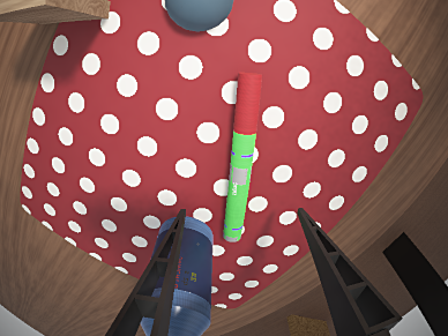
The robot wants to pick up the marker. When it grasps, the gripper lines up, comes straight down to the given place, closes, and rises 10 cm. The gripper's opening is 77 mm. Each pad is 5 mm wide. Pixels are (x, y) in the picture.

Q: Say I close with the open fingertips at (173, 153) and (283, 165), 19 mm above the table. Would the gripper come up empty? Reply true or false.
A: true
